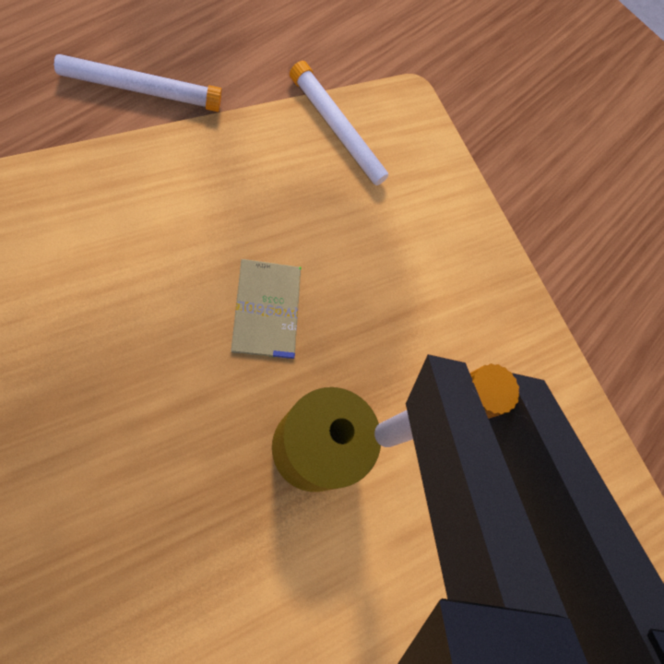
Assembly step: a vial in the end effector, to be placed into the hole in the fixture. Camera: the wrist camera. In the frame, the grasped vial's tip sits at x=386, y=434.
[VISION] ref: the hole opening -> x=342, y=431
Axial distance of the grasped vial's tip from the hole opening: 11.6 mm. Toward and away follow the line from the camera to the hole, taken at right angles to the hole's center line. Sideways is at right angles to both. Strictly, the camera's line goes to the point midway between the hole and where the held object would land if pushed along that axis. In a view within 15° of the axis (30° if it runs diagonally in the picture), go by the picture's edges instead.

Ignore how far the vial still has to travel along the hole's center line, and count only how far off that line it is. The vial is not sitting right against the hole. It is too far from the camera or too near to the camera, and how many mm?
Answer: Too far from the camera, by 11.7 mm.

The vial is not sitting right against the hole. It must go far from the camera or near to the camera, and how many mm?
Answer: Near to the camera, by 11.7 mm.

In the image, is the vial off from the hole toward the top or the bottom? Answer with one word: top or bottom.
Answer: bottom

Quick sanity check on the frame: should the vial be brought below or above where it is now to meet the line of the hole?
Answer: Above
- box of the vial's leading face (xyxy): [375, 423, 397, 446]
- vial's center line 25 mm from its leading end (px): x=409, y=424
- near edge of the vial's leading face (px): x=376, y=439
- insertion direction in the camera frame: [-0.22, 0.32, 0.92]
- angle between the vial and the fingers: 51.9 degrees
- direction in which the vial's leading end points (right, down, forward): [-0.22, 0.32, 0.92]
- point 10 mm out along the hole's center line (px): x=348, y=427
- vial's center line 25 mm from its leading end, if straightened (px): x=409, y=424
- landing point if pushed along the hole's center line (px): x=376, y=438
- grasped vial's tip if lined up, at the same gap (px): x=349, y=426
